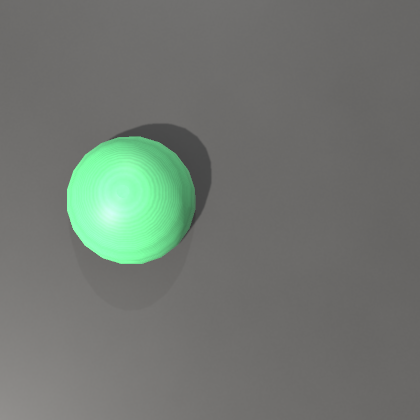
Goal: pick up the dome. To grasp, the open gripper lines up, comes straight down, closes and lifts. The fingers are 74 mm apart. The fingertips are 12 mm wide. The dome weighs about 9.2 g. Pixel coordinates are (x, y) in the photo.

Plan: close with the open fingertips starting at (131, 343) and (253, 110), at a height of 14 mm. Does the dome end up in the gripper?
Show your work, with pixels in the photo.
Way in: clear.
Between the pads: nothing. They close 2 mm to the side of it.
Answer: No.
